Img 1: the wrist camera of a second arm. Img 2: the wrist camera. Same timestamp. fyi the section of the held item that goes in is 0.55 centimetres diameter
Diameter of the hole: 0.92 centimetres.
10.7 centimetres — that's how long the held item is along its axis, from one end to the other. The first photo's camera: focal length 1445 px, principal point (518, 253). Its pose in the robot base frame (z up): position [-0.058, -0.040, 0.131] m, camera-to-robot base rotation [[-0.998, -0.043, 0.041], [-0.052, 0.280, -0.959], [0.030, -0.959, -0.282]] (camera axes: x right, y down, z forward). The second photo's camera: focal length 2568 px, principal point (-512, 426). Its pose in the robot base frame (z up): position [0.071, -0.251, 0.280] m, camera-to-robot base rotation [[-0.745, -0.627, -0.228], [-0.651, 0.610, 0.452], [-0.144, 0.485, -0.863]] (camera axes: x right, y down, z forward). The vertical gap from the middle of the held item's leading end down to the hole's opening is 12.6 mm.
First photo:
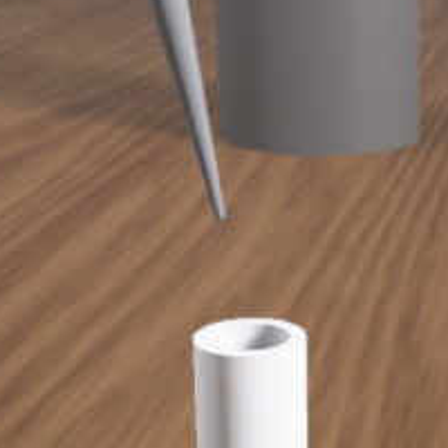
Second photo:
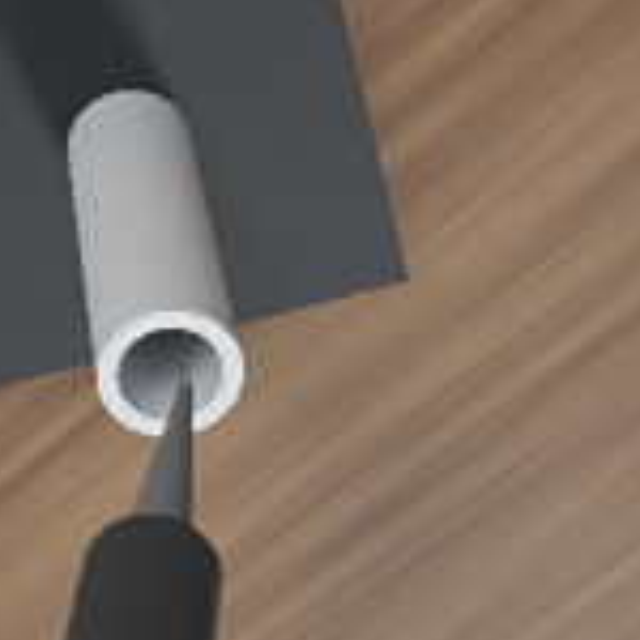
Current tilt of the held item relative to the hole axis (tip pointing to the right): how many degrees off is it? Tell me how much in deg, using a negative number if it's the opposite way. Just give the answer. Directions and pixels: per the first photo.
11
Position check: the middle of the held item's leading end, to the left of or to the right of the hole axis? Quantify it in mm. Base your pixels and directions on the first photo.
3 mm left
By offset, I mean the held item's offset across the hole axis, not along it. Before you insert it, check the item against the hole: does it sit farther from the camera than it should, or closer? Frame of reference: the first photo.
Farther
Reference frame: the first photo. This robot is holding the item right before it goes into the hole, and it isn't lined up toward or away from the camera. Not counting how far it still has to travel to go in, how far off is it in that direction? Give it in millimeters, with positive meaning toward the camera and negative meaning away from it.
-5 mm
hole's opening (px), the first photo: (249, 336)
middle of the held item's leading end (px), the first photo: (220, 217)
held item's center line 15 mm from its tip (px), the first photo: (188, 87)
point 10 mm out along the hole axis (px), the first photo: (247, 251)
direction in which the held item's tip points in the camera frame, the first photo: [0.17, 0.94, 0.29]
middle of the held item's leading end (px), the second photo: (186, 387)
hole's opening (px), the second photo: (169, 374)
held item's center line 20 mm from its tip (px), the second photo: (169, 480)
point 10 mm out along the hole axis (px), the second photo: (180, 430)
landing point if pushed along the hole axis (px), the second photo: (173, 318)
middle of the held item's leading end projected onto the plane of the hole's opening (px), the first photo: (223, 324)
